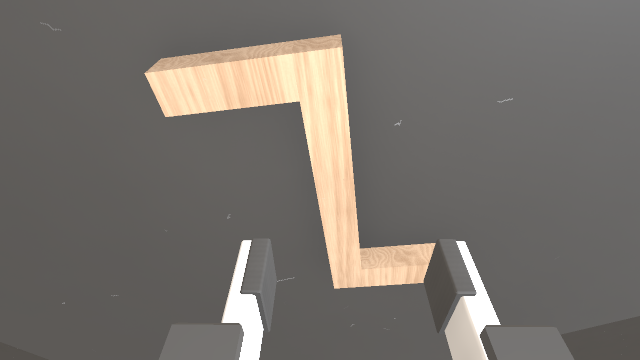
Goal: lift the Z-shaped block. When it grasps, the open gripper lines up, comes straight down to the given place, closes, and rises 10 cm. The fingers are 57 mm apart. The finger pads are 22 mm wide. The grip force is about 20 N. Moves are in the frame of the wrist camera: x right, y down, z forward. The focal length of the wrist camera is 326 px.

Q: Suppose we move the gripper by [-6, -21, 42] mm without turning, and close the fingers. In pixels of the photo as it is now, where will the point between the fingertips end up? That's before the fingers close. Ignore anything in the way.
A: [331, 198]

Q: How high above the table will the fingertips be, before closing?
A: 4 mm

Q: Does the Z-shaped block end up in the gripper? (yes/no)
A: yes
